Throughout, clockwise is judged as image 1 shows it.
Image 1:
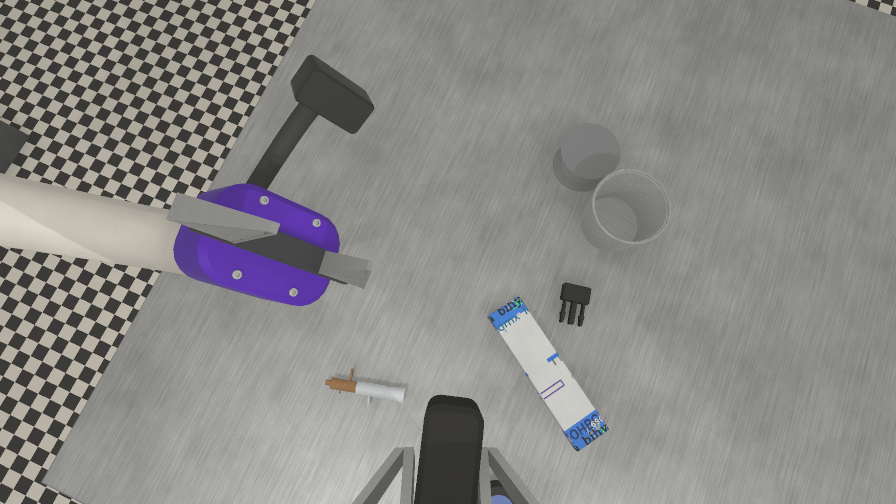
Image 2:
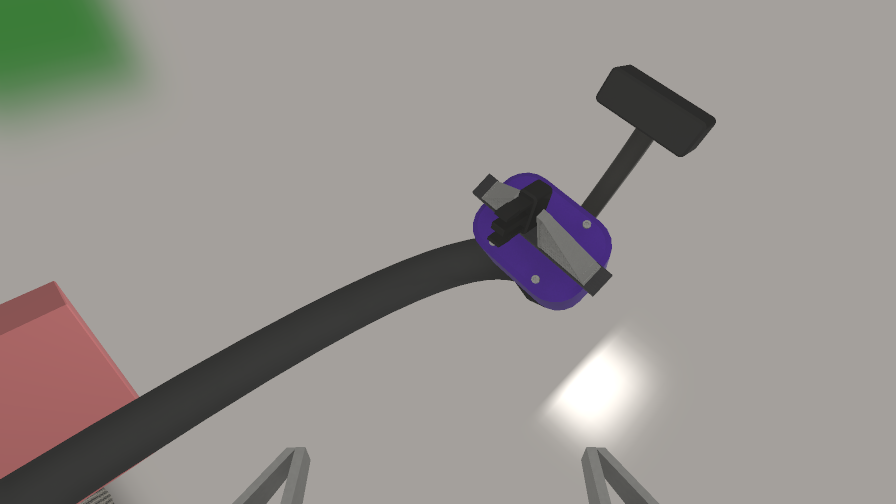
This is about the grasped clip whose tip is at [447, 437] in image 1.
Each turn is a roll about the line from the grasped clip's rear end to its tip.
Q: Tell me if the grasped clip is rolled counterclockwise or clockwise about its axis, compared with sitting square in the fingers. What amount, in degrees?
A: Clockwise, 6.7 degrees
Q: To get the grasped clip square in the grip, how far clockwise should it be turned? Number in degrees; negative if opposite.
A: -6.7
